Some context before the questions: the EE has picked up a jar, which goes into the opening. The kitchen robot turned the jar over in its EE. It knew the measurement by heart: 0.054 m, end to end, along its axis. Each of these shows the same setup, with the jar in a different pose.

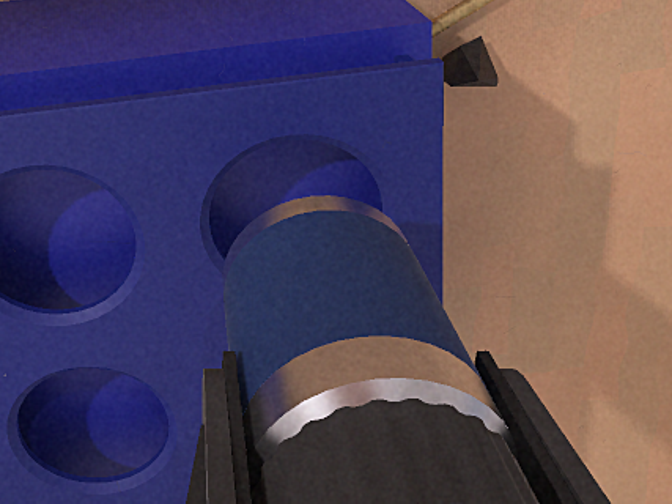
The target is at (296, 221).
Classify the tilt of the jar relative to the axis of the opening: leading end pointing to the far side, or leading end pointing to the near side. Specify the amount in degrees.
0°

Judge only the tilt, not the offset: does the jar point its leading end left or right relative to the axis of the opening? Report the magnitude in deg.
0°

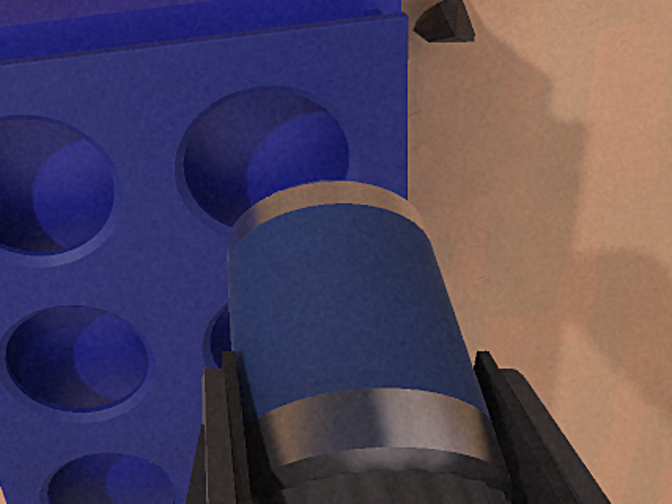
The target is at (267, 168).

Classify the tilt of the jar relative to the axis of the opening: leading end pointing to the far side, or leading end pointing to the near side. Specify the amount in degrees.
near side, 15°

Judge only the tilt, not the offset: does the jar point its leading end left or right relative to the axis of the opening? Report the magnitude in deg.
right, 5°

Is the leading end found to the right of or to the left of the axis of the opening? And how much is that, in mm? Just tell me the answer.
right, 7.1 mm

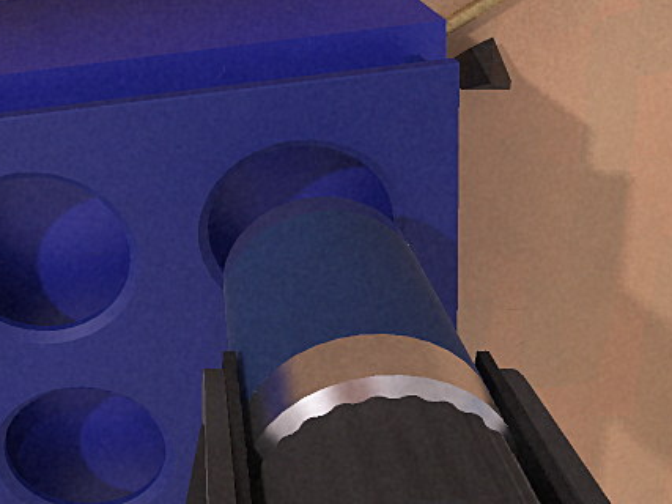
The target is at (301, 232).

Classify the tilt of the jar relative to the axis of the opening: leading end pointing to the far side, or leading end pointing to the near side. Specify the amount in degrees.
0°

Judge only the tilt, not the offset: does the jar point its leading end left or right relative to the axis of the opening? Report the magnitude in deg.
0°

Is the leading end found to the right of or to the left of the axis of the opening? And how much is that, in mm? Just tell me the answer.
right, 0.4 mm

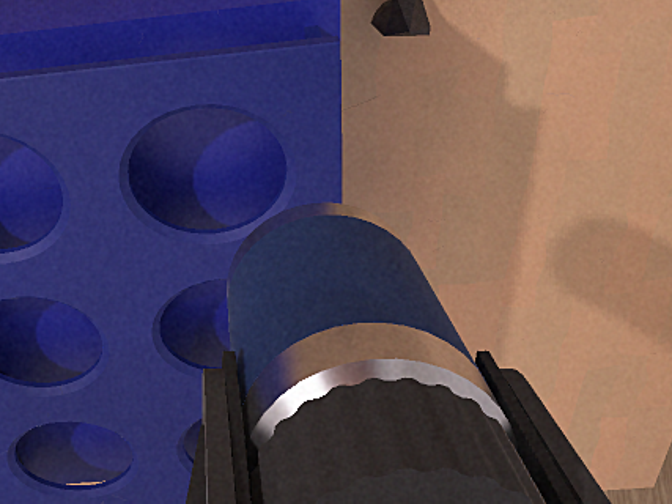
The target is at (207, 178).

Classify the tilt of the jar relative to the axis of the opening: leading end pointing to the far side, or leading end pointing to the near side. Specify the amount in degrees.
far side, 14°

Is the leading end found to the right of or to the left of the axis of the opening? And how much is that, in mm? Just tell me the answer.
right, 19.4 mm

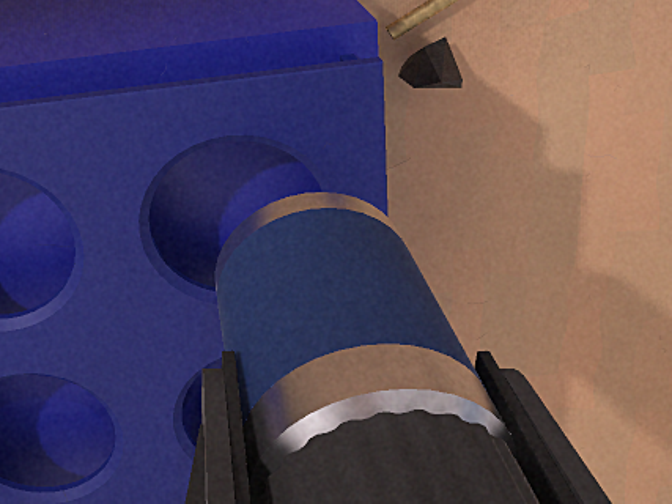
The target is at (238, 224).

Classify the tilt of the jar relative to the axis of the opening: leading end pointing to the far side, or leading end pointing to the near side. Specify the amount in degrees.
near side, 4°

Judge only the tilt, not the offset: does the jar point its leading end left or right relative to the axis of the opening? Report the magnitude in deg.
left, 2°

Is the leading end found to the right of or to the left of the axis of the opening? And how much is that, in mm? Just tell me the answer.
right, 11.4 mm

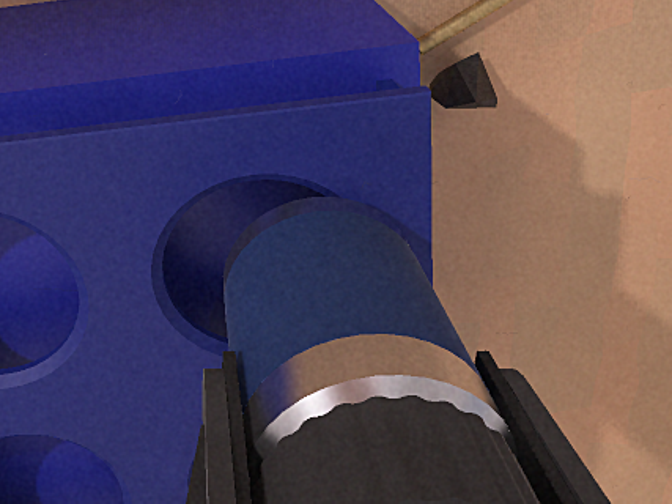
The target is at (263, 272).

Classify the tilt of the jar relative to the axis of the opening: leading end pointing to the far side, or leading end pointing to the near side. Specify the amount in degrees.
0°

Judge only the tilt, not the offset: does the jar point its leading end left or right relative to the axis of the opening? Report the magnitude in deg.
0°

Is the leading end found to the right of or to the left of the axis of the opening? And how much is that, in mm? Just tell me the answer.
right, 9.3 mm

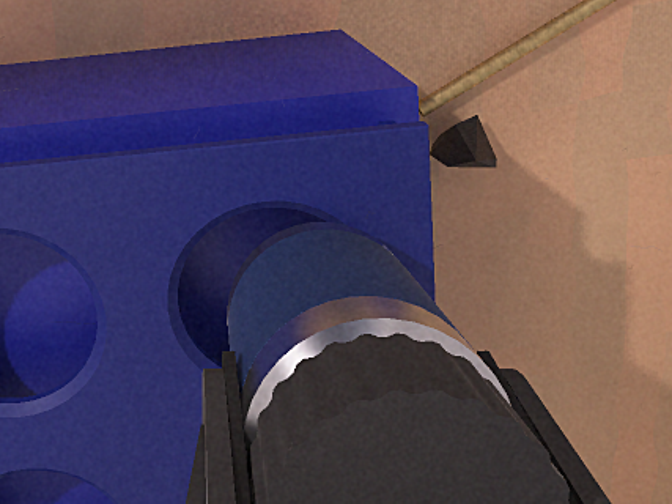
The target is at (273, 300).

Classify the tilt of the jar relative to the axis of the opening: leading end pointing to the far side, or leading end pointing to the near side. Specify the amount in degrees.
far side, 9°

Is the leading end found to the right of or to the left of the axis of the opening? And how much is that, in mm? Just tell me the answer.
right, 7.8 mm

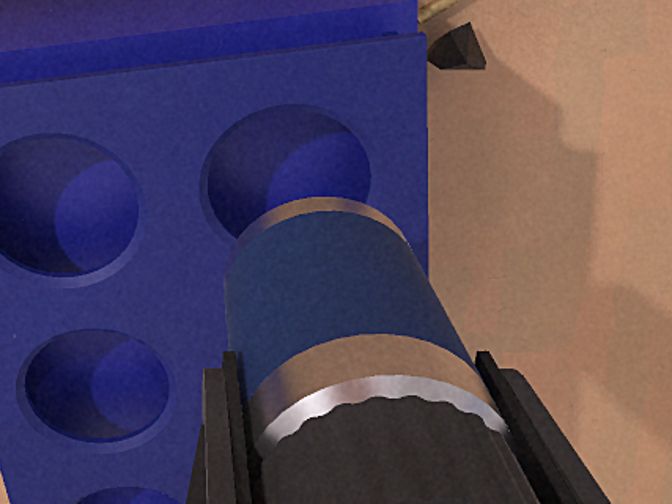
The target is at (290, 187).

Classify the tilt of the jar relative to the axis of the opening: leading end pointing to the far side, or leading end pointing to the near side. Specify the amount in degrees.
0°

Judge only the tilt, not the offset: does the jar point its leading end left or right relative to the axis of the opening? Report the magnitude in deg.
0°

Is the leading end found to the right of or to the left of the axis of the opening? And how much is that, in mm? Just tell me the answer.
0.0 mm
